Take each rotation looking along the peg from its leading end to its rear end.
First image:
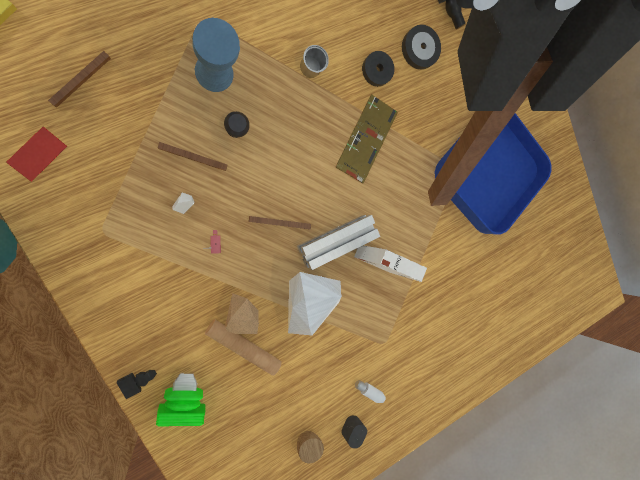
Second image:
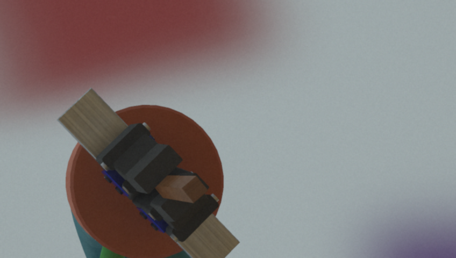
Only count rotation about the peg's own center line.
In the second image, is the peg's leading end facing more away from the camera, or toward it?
toward
